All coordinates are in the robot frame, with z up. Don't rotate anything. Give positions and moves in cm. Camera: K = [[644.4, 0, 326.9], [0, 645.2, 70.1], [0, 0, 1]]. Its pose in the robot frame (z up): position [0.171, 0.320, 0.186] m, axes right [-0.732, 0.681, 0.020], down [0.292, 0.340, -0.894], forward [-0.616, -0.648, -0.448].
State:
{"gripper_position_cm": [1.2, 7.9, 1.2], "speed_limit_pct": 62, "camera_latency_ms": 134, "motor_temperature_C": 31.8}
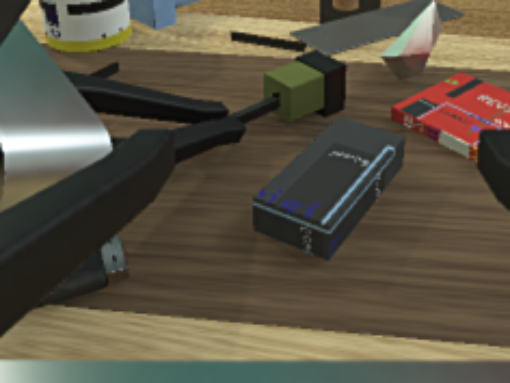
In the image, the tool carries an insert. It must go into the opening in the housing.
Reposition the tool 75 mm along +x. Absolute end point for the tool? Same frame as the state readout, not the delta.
[8.7, 7.9, 1.2]
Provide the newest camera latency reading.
134 ms
